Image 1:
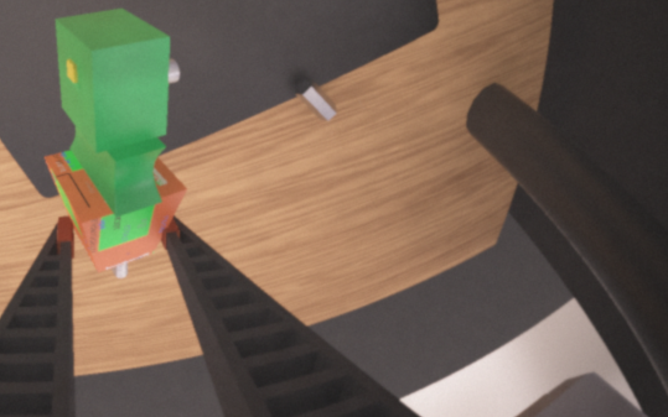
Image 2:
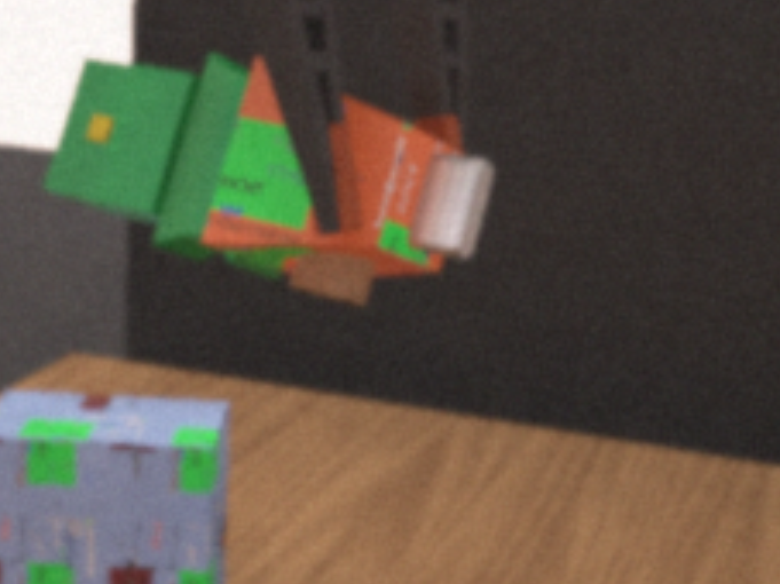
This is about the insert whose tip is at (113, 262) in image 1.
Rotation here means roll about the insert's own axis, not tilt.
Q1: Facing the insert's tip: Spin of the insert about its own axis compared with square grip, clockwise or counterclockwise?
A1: clockwise
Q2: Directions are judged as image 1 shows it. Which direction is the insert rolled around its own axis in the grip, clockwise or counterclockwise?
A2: counterclockwise
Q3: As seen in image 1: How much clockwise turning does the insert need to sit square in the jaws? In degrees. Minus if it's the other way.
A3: +19
